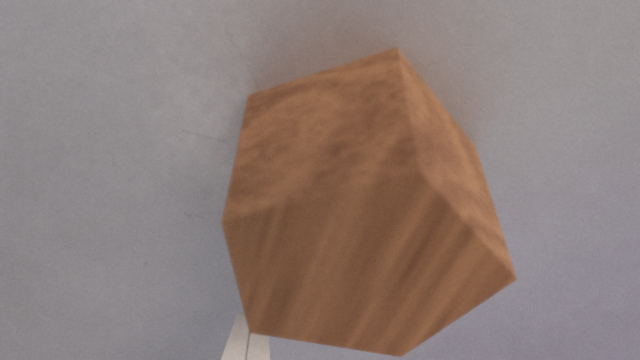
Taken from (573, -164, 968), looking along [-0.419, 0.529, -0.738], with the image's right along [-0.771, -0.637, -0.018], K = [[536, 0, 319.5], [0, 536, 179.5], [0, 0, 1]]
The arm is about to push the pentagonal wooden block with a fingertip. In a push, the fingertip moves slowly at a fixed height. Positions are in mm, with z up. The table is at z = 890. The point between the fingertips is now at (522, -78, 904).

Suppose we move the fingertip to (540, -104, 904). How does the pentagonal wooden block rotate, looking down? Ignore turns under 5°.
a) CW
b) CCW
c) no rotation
a
